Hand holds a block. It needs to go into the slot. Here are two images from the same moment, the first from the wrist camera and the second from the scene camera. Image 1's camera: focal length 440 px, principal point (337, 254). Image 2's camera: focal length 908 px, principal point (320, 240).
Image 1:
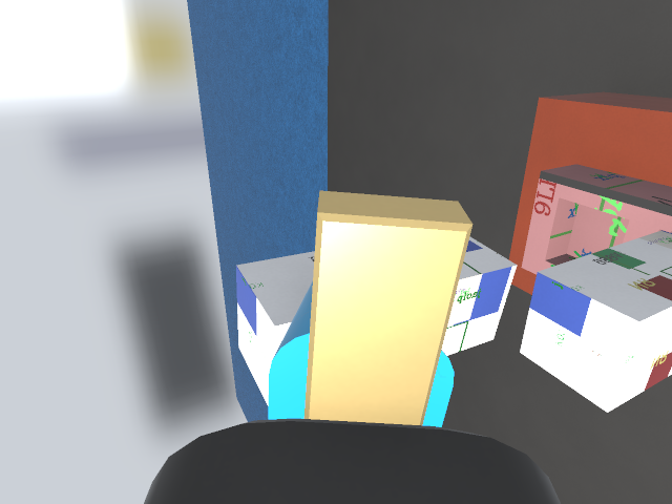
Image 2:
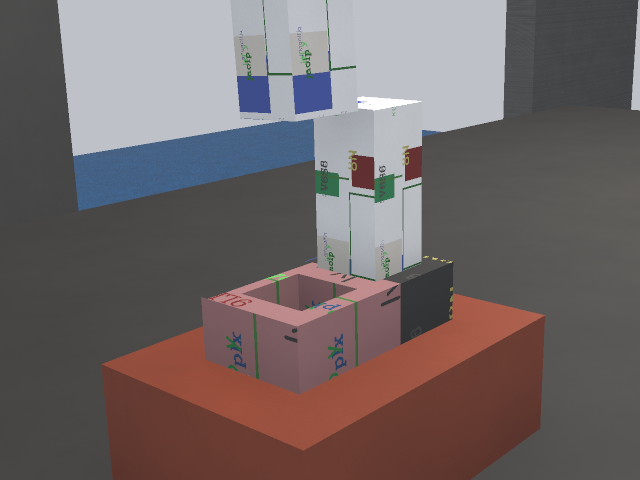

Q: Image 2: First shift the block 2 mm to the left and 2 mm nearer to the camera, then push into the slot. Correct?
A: Not yet. Tilt the block's rear end 2.1° to the right, pivoting on its tip. Twist it 4.8° anticlockwise, as seen from its rear end. Then make that move, and push it straight in.
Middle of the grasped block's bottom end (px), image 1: (473, 281)
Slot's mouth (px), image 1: (583, 242)
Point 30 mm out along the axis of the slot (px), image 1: (528, 259)
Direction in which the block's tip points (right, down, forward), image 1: [0.88, -0.16, 0.45]
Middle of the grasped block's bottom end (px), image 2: (299, 115)
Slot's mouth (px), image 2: (299, 291)
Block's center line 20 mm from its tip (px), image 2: (294, 51)
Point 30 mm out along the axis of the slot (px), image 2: (296, 204)
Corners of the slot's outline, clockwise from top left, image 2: (241, 293), (297, 273), (357, 288), (301, 311)
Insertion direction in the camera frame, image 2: [0.03, 0.96, 0.27]
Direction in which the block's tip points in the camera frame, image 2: [0.06, 0.97, 0.24]
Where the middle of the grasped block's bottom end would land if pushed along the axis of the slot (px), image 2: (304, 289)
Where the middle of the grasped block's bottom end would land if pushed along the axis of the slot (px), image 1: (589, 244)
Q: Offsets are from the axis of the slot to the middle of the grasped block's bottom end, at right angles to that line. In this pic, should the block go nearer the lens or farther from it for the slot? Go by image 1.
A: Farther
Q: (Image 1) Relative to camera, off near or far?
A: Near
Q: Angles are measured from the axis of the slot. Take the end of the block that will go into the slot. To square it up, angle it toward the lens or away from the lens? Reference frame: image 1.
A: Toward the lens
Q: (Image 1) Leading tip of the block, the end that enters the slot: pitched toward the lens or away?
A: Away
